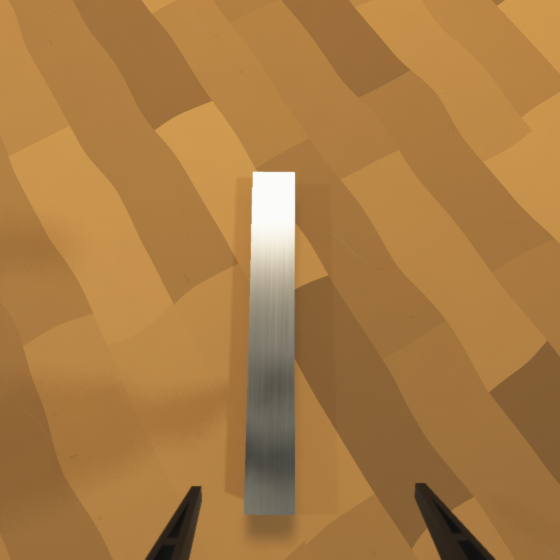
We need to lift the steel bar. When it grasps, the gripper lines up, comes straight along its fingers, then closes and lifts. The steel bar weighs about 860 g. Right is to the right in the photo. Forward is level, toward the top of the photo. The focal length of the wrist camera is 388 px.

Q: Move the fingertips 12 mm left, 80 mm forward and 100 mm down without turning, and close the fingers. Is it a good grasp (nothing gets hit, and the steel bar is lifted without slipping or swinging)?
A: Yes.

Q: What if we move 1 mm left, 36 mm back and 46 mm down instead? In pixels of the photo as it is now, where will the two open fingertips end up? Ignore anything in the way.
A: [215, 558] and [380, 555]
